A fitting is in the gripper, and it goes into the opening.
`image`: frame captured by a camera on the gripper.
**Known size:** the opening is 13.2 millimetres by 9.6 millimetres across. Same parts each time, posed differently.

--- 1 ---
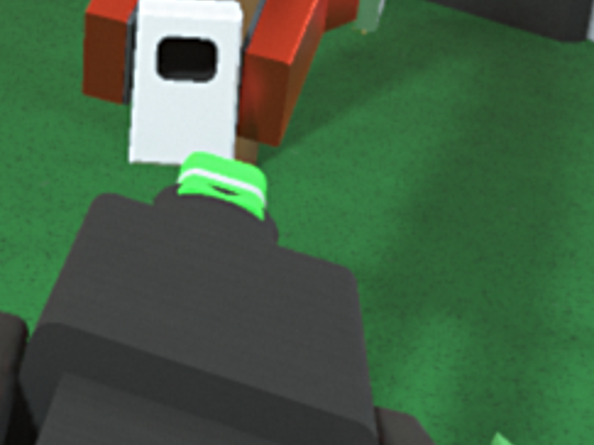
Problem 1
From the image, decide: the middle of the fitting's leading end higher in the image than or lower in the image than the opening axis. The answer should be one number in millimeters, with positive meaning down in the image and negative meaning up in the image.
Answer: 2.6
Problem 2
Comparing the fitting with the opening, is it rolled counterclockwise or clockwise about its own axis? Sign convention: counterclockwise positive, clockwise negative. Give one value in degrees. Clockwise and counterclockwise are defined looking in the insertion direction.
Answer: -12
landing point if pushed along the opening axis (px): (205, 71)

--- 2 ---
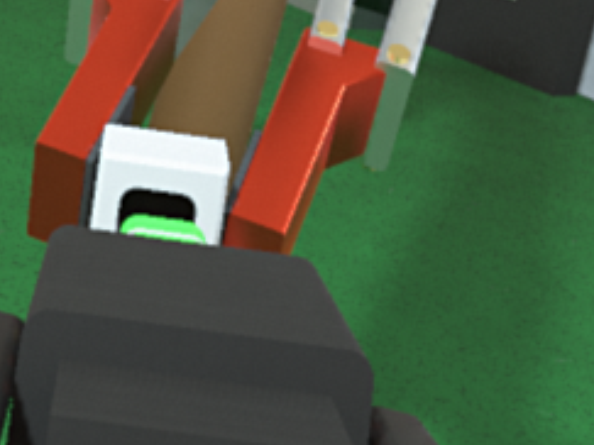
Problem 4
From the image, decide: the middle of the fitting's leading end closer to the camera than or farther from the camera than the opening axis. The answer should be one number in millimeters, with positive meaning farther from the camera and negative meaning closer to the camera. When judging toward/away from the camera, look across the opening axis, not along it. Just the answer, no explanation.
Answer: -3.0
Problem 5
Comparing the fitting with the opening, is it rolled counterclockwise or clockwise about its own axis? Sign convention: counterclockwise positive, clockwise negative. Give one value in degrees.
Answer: 0
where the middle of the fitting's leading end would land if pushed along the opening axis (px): (161, 200)
